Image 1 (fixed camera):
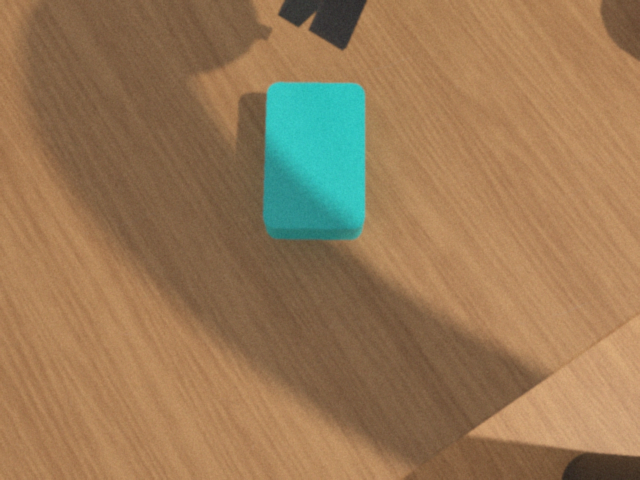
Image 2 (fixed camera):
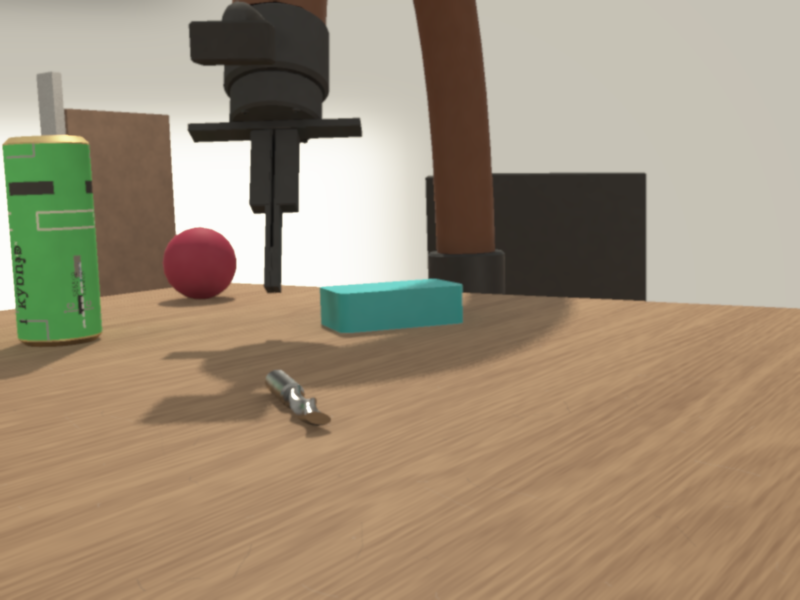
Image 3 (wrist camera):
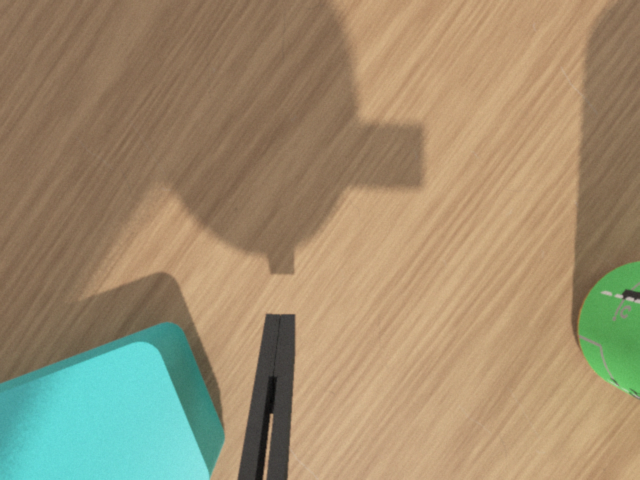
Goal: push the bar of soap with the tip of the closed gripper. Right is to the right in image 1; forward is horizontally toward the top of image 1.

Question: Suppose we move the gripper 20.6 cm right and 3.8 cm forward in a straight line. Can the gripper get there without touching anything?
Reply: Yes.
